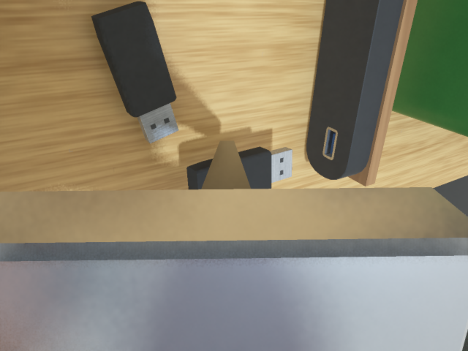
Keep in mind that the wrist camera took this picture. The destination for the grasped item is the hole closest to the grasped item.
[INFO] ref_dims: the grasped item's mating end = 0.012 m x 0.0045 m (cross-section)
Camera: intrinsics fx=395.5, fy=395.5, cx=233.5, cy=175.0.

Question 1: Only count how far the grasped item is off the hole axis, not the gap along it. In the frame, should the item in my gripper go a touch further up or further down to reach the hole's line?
up
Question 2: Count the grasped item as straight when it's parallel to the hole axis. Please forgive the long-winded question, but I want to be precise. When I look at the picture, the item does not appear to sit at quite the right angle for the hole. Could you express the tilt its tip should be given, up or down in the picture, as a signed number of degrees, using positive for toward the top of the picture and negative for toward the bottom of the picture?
-2°
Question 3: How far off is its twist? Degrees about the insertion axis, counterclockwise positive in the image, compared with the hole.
+6
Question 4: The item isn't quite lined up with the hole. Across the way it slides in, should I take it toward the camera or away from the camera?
away
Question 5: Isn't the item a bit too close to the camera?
Yes
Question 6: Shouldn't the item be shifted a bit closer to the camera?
No
